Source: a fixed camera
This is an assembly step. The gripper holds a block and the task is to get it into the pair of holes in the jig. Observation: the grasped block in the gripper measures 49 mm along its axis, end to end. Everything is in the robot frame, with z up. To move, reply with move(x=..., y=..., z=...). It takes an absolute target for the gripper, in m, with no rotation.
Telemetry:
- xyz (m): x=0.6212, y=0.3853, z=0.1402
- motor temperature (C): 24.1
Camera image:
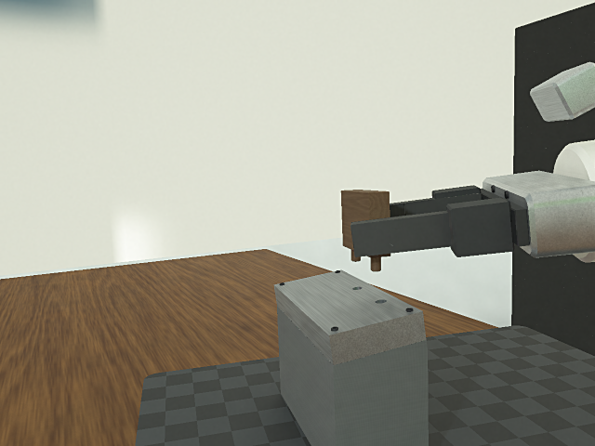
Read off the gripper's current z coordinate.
0.1402
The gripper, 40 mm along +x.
move(x=0.6612, y=0.3853, z=0.1402)
